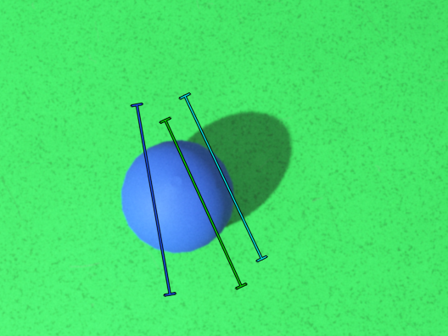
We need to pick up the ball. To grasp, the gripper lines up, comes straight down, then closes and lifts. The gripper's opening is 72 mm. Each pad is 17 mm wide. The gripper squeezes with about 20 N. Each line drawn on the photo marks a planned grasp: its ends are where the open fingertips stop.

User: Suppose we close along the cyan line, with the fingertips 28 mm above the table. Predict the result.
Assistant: It slips out of the fingers as they lift.
